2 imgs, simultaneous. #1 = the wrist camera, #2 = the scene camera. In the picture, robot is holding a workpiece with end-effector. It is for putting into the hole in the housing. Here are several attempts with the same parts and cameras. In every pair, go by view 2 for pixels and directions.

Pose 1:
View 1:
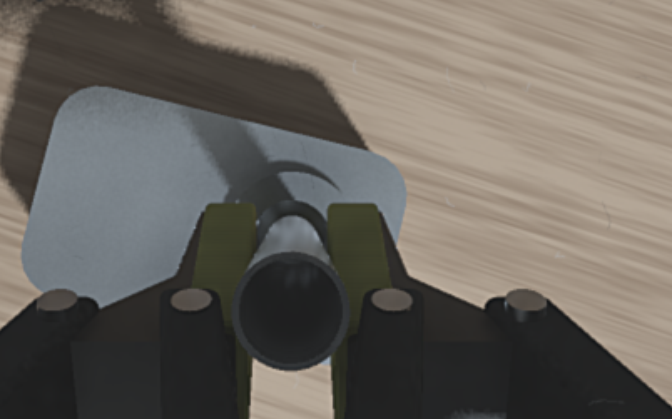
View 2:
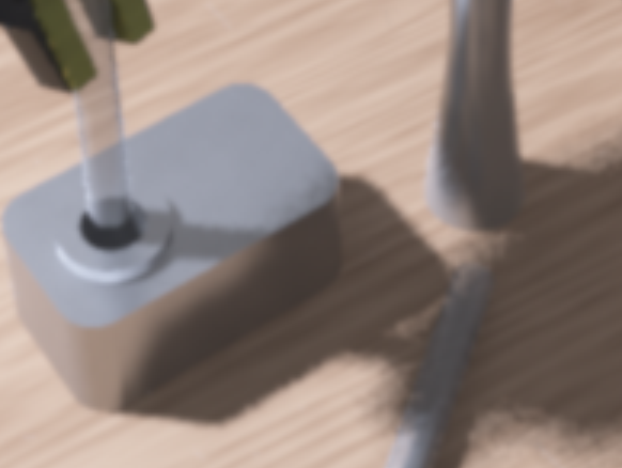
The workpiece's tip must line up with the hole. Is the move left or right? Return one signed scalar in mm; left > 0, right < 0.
0
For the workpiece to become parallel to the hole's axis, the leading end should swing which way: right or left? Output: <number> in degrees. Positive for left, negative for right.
0
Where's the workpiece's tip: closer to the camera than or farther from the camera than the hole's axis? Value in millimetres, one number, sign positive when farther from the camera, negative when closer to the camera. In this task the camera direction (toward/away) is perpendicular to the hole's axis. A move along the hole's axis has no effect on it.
0
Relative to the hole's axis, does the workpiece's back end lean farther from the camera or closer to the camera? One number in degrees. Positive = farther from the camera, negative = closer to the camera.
0
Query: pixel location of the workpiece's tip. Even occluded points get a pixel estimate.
[110, 209]

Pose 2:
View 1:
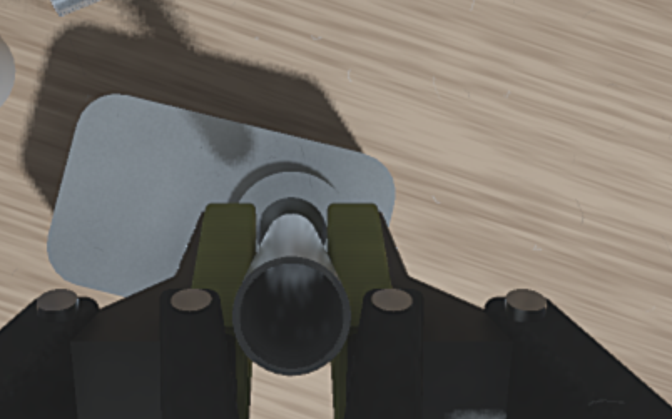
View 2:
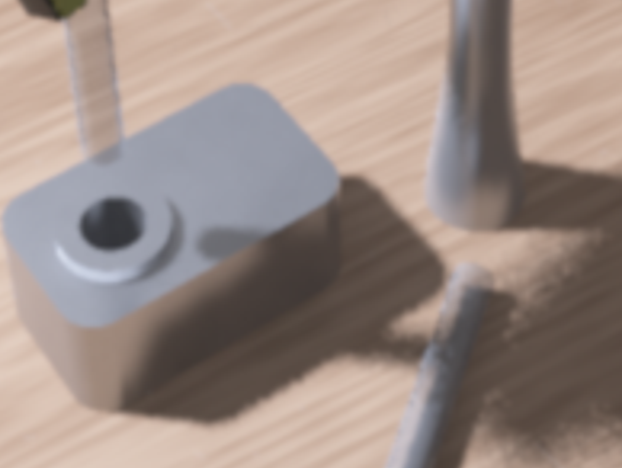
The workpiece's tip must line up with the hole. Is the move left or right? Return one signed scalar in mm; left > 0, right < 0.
0
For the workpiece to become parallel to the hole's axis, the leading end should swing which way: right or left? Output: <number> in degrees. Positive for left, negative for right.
0
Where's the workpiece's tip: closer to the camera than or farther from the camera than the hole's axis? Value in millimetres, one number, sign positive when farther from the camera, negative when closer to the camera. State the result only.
0
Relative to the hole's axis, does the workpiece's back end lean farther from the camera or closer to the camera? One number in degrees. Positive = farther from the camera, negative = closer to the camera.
0
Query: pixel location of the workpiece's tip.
[103, 147]

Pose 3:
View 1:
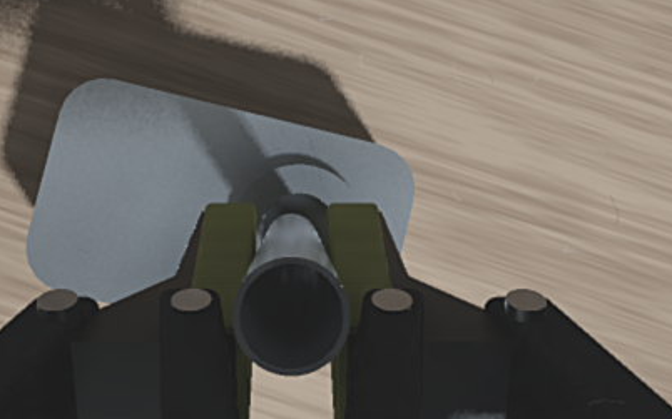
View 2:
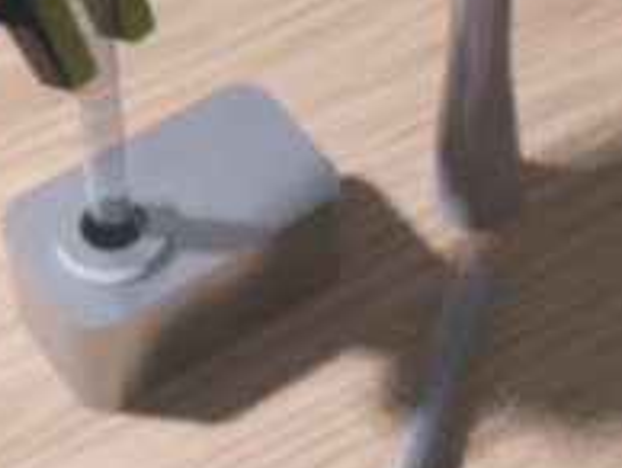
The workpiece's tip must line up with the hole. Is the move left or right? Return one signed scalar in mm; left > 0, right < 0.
0
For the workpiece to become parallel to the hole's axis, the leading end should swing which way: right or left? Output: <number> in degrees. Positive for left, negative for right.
0
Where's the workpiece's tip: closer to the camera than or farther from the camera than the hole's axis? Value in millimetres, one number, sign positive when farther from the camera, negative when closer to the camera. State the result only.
2
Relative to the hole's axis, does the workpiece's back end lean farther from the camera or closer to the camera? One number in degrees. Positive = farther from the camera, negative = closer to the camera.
0
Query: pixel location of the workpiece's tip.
[112, 207]
